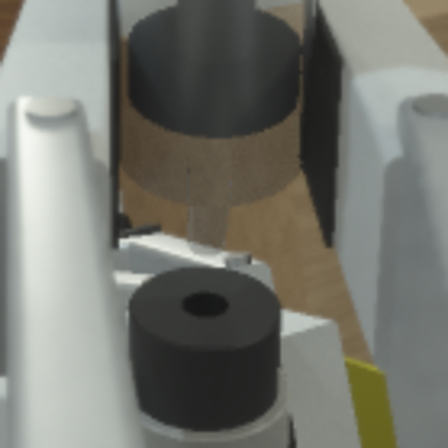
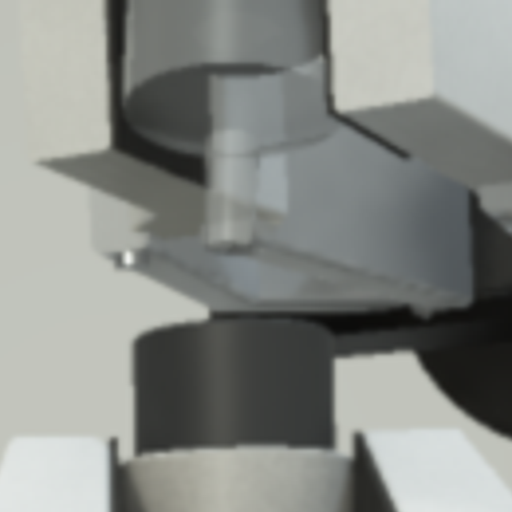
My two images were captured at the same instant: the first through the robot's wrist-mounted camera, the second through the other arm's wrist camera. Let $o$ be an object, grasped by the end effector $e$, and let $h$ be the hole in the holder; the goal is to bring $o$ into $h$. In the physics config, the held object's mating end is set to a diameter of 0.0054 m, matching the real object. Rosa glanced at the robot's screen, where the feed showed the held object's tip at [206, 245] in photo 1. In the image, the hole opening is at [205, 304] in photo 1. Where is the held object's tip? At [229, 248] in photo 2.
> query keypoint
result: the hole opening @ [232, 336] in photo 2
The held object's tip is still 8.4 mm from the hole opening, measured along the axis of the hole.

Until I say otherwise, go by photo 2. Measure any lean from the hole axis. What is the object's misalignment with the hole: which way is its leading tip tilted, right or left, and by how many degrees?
Left, 3 degrees

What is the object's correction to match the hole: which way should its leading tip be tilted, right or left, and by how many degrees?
Right, 3 degrees

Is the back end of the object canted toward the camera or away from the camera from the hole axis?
away

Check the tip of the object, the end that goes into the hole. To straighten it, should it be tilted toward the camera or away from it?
Away from it
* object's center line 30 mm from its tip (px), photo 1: [215, 31]
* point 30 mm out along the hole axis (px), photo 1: [209, 82]
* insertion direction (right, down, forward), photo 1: [0.00, 0.92, 0.39]
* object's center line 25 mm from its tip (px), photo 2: [237, 8]
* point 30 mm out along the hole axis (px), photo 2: [224, 28]
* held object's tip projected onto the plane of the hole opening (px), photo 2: [232, 336]
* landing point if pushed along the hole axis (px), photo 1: [205, 305]
